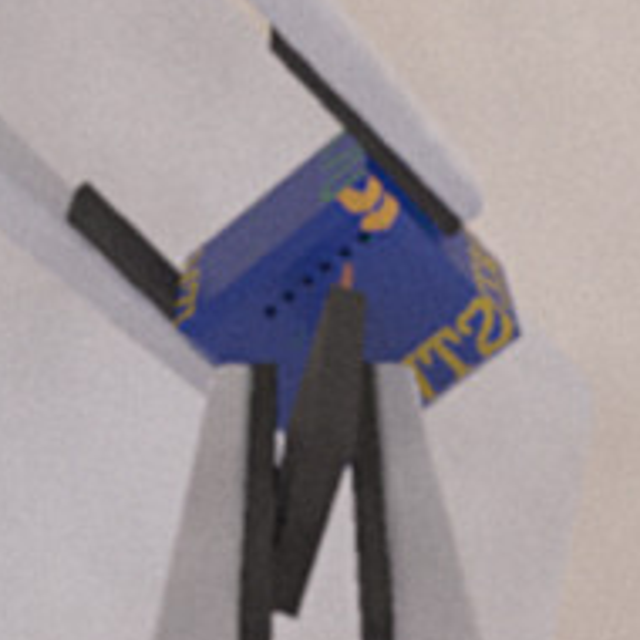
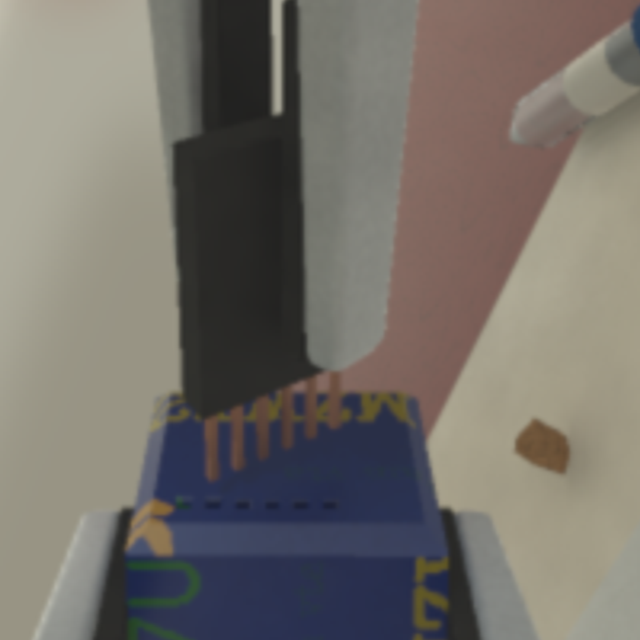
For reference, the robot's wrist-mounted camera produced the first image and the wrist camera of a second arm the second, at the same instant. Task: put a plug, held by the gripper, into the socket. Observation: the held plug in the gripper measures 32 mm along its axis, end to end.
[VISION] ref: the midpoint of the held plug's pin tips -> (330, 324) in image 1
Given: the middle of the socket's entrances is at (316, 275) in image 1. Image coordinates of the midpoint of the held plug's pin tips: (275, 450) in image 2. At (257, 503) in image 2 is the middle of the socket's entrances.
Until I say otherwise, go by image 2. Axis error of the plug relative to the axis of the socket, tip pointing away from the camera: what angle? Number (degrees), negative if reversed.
7

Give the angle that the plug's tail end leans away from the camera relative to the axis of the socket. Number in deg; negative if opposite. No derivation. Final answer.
-7

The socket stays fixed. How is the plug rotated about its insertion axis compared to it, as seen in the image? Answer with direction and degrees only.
counterclockwise 32 degrees

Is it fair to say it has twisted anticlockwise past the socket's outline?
Yes

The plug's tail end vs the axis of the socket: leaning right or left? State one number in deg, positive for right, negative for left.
0

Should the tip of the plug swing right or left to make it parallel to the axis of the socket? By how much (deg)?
0°

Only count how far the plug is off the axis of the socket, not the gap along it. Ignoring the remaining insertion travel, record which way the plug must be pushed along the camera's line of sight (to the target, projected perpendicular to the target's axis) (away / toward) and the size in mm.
Toward, 3.8 mm

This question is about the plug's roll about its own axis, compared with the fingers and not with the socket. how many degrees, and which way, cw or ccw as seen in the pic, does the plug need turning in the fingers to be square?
17° ccw

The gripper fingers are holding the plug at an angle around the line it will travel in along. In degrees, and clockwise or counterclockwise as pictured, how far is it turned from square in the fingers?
17 degrees, clockwise

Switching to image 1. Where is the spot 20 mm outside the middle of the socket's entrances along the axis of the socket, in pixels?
(319, 398)

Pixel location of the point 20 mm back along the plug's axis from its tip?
(316, 436)

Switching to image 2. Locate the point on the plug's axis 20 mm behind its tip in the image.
(273, 255)

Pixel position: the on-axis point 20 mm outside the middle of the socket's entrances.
(255, 289)

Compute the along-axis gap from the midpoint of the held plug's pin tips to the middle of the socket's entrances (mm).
2.7

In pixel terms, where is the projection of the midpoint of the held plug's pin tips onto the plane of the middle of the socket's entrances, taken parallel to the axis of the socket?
(275, 477)

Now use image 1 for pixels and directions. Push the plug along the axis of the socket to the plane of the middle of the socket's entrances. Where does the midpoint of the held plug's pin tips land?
(329, 309)

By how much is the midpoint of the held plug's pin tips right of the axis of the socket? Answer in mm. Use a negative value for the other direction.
1.2

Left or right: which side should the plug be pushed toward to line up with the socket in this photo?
left
